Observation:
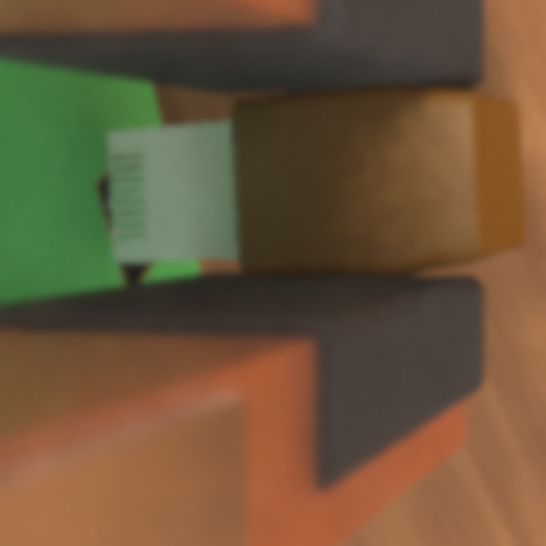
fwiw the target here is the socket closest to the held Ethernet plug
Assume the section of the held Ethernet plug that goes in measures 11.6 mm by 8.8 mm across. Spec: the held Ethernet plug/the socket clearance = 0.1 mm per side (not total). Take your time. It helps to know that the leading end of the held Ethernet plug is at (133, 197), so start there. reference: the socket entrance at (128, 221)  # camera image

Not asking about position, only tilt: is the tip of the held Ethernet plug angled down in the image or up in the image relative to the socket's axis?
down
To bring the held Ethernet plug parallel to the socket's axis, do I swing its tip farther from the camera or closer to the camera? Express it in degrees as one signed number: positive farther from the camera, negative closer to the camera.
-13
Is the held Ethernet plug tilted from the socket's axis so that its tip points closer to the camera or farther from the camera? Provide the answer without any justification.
farther
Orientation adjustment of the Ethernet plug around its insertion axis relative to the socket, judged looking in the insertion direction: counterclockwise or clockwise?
counterclockwise
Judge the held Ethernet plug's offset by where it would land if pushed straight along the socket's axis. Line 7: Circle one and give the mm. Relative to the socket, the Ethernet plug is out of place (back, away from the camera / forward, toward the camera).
Forward, toward the camera, 4 mm
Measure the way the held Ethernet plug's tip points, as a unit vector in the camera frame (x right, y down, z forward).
[-0.90, 0.05, 0.43]
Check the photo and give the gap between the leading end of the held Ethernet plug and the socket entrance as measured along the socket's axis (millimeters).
2 mm
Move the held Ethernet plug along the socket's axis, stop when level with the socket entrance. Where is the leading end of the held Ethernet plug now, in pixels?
(109, 197)
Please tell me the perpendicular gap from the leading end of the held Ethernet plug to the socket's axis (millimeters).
4 mm
